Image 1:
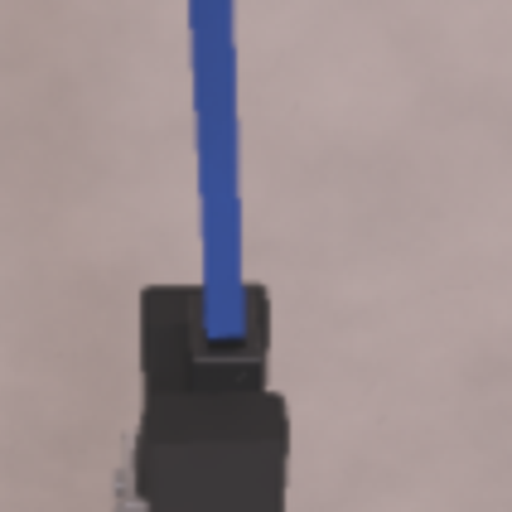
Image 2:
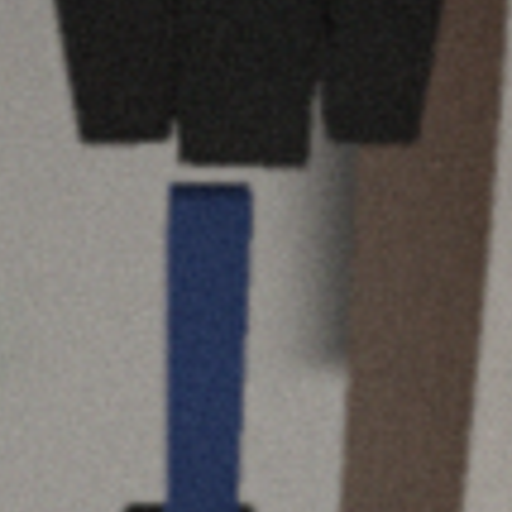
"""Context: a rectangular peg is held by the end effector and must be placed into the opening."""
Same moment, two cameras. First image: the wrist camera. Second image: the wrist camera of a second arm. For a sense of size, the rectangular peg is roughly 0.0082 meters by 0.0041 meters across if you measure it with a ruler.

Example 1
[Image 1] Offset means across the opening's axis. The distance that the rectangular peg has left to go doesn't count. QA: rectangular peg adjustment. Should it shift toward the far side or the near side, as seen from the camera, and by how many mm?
Far side, 2.9 mm
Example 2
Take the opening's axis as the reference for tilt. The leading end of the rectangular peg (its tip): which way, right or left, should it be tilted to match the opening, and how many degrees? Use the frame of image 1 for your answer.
Left, 3°
